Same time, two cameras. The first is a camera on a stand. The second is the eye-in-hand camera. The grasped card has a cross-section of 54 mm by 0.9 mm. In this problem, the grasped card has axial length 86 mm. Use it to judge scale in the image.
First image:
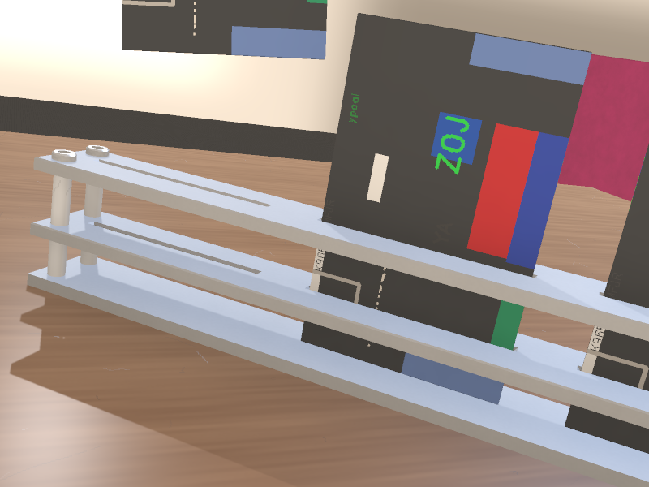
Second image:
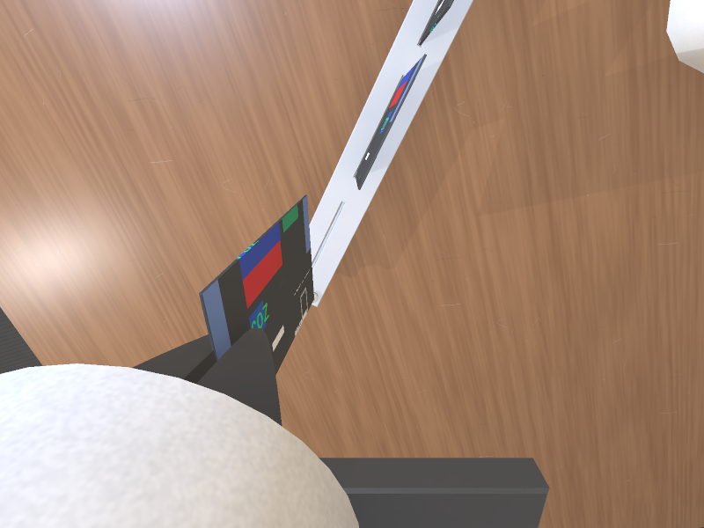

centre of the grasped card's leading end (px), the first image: [225, 54]
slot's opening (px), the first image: [179, 181]
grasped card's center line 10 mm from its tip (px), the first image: [225, 16]
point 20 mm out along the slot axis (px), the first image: [187, 109]
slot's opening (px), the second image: [323, 245]
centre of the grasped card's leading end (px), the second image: [310, 250]
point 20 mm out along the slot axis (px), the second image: [320, 256]
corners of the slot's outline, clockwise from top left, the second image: [341, 204], [343, 205], [305, 283], [303, 282]
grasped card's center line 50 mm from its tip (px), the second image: [271, 307]
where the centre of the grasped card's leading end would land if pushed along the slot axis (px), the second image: [316, 231]
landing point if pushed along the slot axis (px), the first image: [209, 183]
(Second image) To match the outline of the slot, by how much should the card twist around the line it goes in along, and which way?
Clockwise, 26°.
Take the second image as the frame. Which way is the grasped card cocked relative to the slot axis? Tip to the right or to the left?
right
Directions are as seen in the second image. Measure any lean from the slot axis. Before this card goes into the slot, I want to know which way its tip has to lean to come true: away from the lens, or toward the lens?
Away from the lens
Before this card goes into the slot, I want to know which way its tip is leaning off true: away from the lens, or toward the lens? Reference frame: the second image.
Toward the lens
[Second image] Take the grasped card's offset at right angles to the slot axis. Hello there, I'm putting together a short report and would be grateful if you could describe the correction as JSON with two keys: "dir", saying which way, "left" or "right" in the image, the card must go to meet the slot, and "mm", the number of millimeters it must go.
{"dir": "right", "mm": 6}
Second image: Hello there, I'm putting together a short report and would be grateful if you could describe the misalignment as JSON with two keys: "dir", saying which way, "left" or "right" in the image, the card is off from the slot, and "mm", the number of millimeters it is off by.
{"dir": "left", "mm": 6}
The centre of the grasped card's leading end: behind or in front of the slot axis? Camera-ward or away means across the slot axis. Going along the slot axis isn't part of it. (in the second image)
in front
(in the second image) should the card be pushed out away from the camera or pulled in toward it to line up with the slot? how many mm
pushed out away from the camera, 7 mm
